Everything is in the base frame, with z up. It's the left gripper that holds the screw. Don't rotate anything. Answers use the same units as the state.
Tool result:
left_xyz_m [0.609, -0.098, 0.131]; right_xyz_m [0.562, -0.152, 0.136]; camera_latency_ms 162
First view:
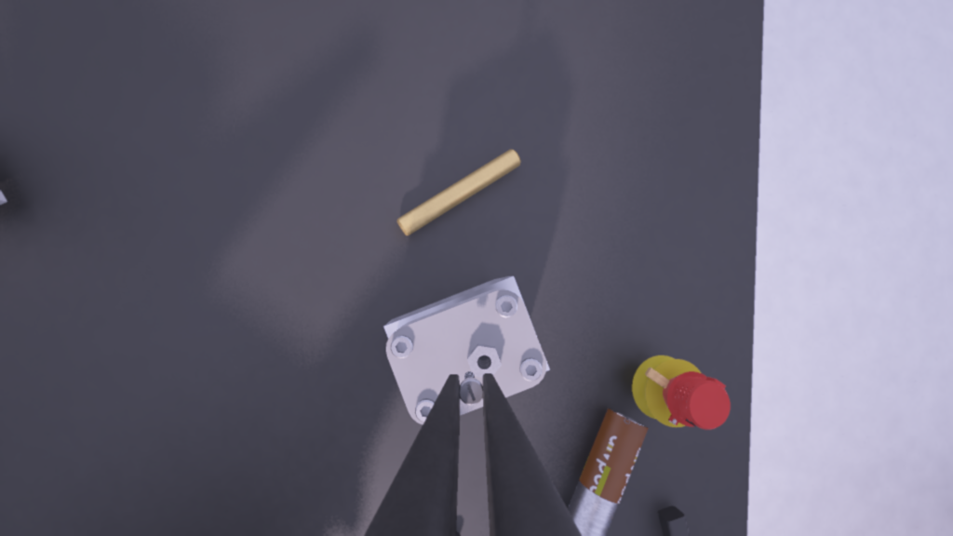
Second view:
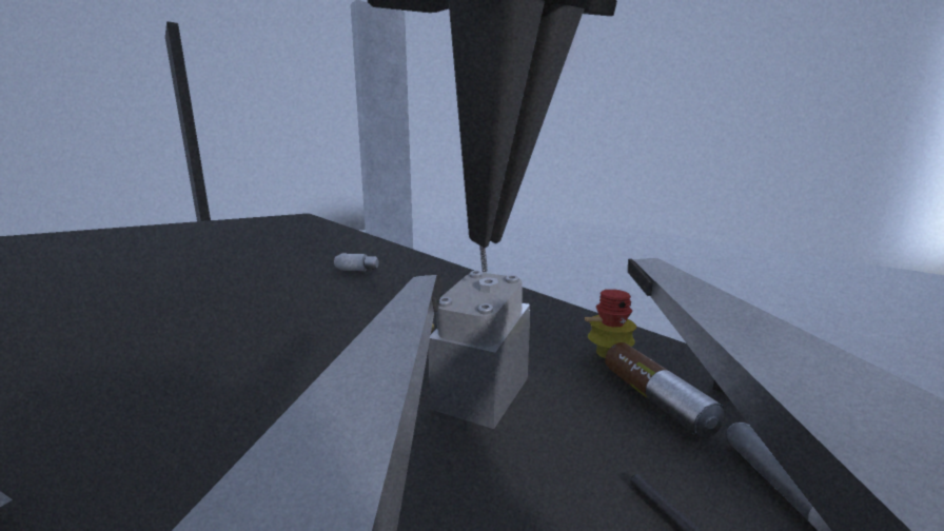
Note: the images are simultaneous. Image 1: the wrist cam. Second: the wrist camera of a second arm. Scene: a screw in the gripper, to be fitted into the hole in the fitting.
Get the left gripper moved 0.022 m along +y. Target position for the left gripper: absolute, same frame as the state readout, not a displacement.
[0.609, -0.076, 0.131]
